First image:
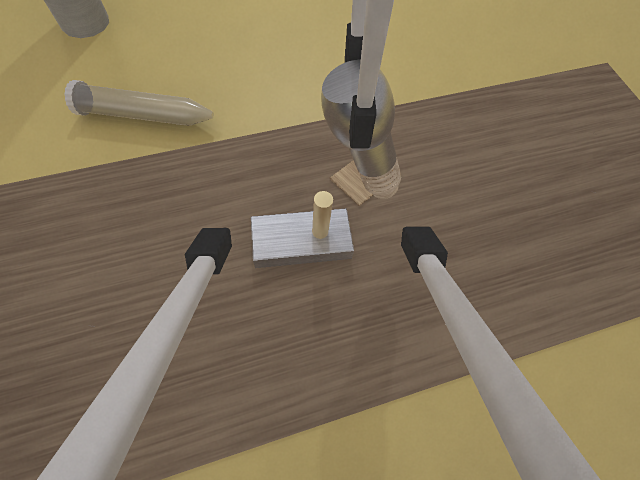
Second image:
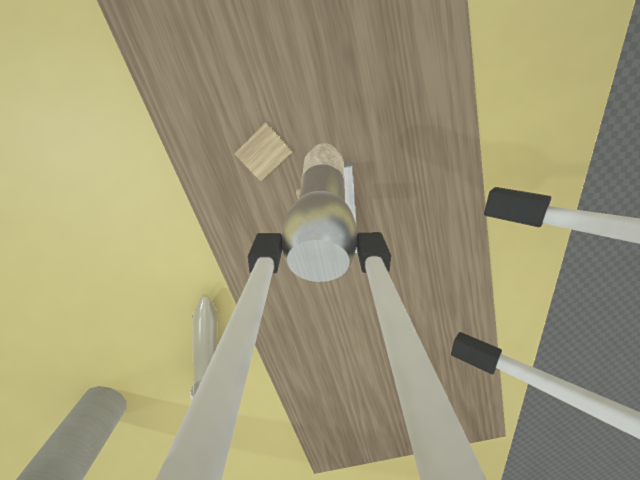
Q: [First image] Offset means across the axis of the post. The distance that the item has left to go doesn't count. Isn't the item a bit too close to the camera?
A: No
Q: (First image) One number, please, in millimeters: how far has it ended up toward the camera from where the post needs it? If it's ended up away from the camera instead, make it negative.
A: -15.0 mm
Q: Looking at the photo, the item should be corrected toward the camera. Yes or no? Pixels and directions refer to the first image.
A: Yes
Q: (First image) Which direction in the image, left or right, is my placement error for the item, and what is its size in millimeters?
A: Right, 32.1 mm
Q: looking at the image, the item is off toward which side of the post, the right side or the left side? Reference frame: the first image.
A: the right side
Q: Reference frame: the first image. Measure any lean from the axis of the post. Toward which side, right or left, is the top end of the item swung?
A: left
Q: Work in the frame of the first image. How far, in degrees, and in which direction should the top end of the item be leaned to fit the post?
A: 22° to the right
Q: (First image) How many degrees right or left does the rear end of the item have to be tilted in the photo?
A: 22° right.
